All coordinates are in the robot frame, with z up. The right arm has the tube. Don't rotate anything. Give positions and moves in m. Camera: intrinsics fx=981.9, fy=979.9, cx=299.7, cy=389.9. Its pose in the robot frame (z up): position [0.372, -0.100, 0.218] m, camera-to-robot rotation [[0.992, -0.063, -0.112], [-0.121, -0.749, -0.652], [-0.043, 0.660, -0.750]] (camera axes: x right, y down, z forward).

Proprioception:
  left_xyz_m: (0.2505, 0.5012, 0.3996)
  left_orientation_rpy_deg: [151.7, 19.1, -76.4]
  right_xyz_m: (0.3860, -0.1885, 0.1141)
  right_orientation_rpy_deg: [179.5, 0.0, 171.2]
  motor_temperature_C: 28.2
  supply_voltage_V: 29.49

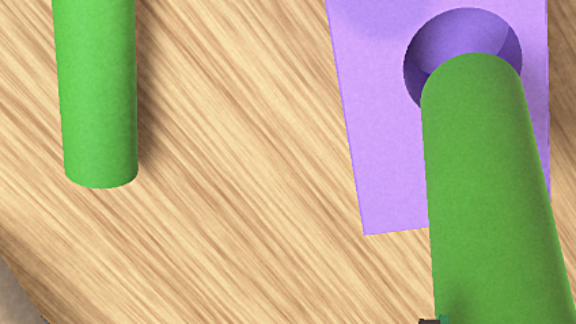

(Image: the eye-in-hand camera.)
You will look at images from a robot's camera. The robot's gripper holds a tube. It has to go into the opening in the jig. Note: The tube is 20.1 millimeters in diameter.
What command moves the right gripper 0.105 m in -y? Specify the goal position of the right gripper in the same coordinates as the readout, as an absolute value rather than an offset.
(0.3860, -0.2935, 0.1141)
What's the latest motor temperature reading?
28.2 C
